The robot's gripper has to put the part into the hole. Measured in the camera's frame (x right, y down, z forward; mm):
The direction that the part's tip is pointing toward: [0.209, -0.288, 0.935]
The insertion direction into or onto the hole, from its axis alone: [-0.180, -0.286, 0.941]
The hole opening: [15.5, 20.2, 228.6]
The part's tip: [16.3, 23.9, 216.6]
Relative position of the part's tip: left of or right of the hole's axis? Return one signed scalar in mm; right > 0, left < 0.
-1
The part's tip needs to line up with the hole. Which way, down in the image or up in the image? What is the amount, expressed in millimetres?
0 mm
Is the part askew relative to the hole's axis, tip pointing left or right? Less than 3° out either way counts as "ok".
right
